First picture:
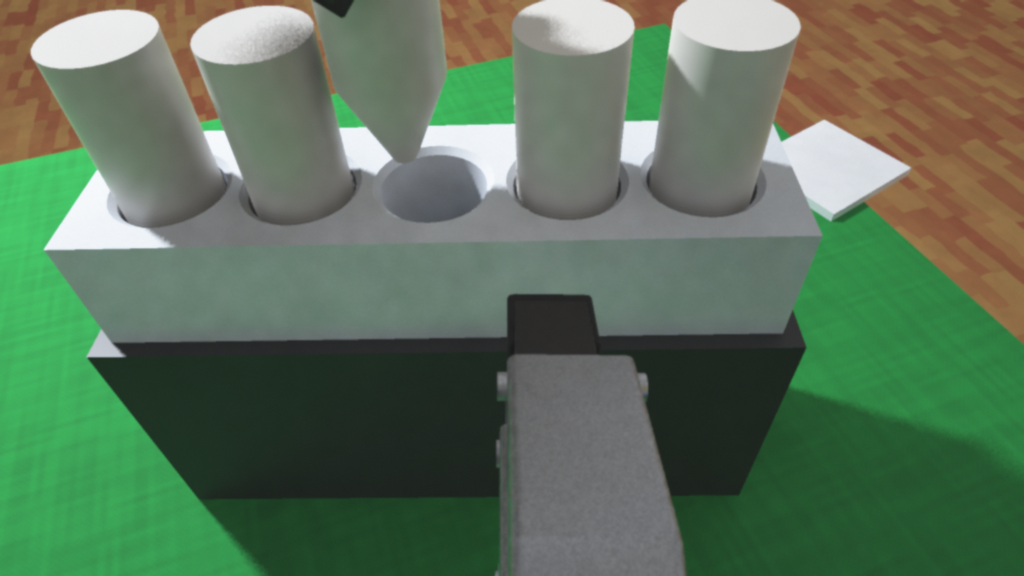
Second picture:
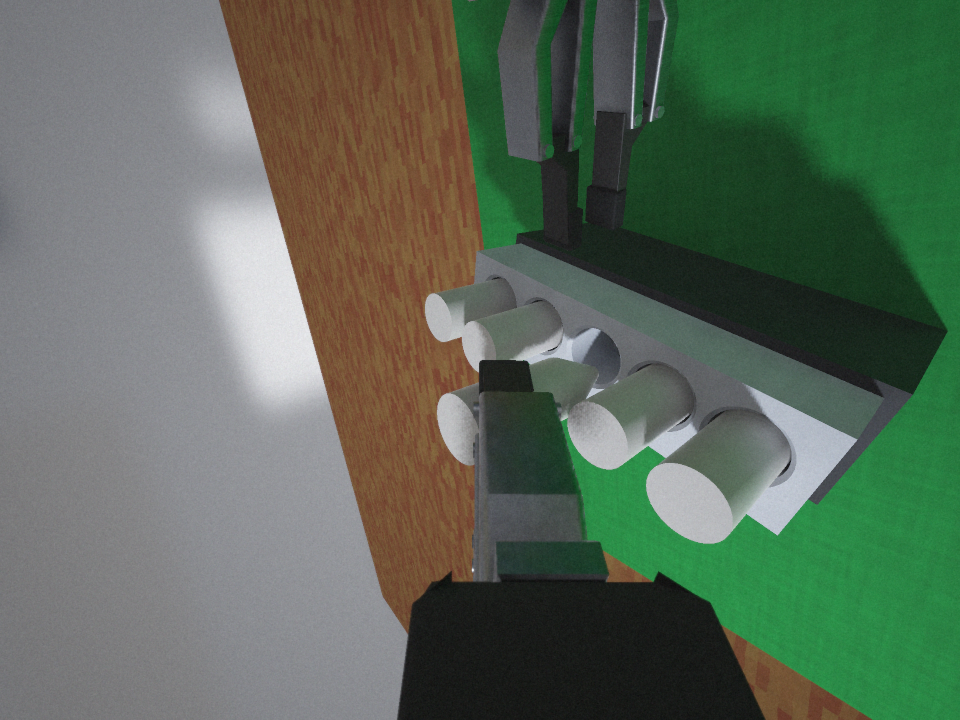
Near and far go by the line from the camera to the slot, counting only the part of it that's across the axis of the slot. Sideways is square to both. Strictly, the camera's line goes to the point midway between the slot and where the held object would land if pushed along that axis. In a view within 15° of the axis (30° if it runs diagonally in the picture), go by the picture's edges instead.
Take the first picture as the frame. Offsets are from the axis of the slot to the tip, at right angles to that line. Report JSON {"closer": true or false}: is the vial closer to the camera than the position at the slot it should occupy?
{"closer": false}

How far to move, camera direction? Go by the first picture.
4 mm toward the camera.

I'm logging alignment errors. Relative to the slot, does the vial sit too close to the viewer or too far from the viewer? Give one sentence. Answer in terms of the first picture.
It sits too far from the viewer.

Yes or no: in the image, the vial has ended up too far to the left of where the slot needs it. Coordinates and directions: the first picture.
Yes

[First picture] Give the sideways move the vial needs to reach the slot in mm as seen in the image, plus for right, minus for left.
+7 mm

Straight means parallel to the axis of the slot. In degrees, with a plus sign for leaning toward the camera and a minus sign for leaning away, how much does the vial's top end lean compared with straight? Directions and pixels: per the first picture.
+3°
